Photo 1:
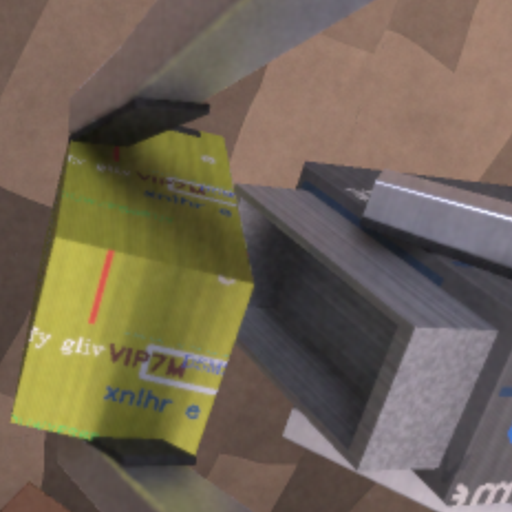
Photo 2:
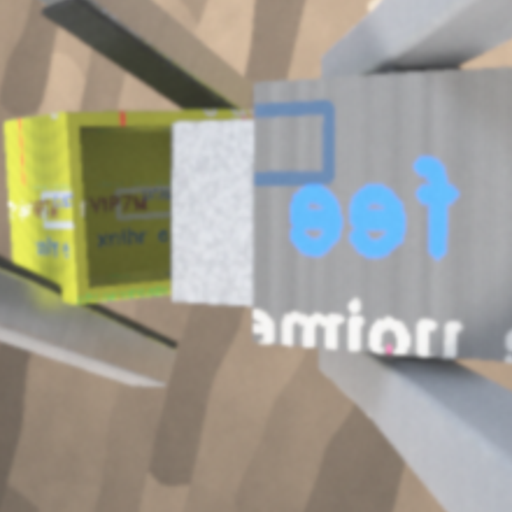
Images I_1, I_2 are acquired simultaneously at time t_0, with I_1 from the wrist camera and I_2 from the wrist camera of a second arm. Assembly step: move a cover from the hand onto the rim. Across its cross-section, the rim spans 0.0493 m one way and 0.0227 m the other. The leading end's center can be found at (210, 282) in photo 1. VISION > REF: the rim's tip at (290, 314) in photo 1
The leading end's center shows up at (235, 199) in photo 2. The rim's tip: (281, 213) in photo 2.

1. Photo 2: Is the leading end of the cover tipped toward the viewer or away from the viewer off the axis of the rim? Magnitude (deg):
24° toward
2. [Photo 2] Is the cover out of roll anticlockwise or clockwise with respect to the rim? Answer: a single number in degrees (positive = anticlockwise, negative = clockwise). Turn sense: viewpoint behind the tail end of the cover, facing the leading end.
-4
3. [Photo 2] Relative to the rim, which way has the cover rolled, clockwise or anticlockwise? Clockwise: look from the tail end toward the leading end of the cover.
clockwise
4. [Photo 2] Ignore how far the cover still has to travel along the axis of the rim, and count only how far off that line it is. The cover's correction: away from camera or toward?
Toward the camera.
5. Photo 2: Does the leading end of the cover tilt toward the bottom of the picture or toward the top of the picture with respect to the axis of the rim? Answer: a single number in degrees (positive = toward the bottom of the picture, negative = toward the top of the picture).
0
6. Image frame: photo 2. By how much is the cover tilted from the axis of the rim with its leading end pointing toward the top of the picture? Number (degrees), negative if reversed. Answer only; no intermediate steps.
0
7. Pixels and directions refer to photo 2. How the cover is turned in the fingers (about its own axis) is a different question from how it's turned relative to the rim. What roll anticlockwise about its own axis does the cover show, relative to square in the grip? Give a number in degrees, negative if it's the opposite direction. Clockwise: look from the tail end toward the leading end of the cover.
-27
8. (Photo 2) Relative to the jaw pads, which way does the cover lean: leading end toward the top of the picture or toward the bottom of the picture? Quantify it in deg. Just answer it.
11° down
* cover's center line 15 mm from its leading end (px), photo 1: (113, 259)
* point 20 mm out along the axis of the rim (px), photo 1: (177, 309)
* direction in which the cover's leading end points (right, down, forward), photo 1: [0.97, 0.22, 0.10]
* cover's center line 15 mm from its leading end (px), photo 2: (190, 199)
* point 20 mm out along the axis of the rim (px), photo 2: (174, 212)
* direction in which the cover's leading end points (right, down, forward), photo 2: [0.58, 0.03, -0.81]
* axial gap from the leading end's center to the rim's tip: 12.1 mm
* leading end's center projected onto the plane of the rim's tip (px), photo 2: (300, 199)
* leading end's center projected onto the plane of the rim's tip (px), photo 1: (277, 285)
